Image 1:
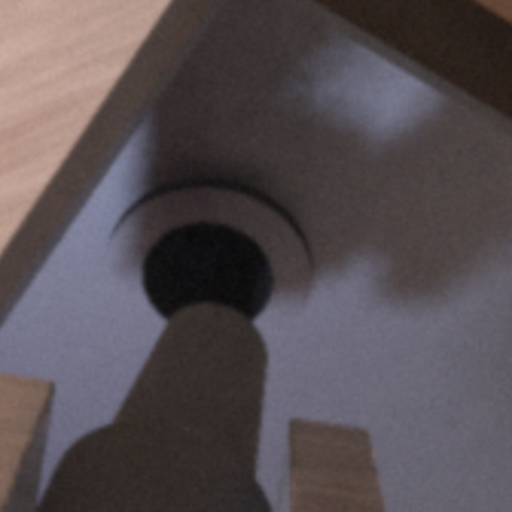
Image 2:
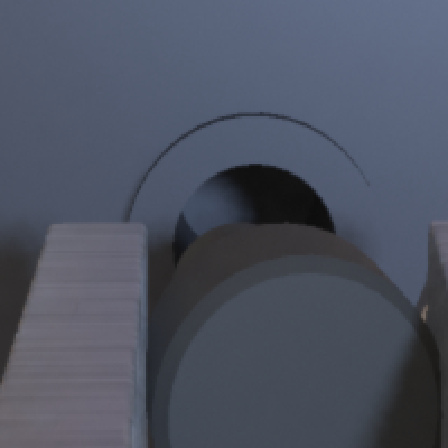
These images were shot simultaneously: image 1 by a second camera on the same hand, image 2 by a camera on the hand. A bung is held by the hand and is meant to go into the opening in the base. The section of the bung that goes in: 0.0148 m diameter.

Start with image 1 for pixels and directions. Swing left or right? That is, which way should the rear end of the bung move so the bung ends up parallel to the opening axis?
right
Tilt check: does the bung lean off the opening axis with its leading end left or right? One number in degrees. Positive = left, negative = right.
-7.3
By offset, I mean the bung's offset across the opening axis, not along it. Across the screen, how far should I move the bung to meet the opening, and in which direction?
2.0 mm to the left
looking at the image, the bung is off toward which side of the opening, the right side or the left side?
the right side
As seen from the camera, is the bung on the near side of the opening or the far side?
near
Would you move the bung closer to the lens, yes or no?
No
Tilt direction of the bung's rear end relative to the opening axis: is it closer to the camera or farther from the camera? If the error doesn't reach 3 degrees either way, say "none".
none
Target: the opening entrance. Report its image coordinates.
[207, 279]
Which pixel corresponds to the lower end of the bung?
[214, 351]
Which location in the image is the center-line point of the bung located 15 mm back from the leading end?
[176, 469]
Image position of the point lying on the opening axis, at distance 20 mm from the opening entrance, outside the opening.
[184, 420]
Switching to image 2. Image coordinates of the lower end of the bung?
[237, 290]
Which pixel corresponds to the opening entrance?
[255, 247]
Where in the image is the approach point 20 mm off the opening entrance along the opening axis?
[263, 306]
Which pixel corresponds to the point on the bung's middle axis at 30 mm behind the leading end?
[303, 410]
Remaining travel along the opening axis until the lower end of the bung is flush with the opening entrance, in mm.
11.6 mm
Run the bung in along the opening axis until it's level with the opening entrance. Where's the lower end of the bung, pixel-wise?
[234, 257]
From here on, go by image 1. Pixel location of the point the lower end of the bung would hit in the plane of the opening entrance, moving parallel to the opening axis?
[224, 275]
